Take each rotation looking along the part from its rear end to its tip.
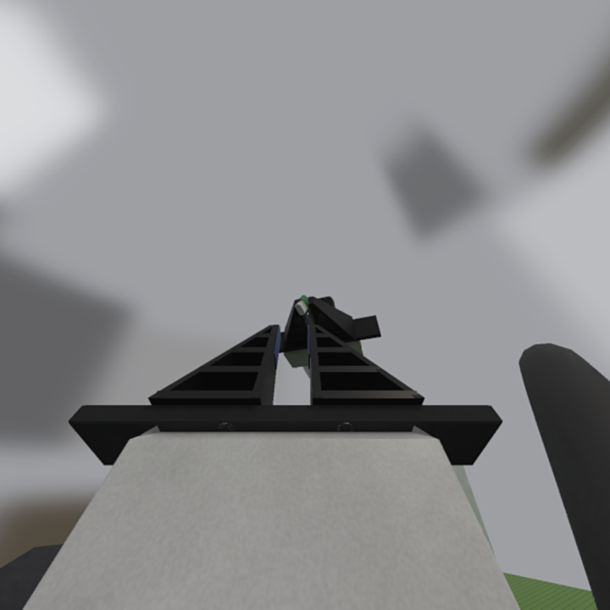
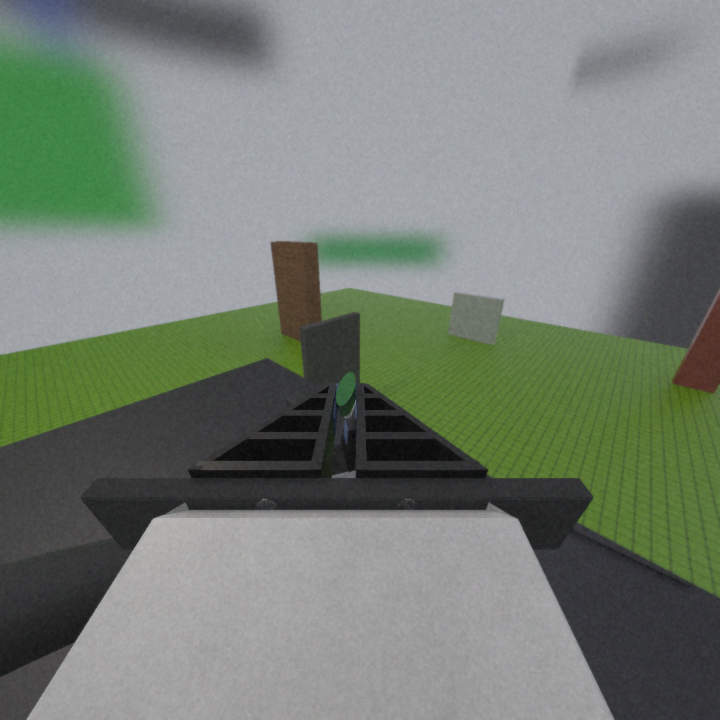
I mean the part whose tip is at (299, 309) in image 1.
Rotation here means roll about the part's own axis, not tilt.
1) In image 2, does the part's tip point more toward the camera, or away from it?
Away

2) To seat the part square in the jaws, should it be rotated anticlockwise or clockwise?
Anticlockwise

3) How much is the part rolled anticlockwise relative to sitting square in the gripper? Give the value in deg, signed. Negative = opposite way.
-18.9
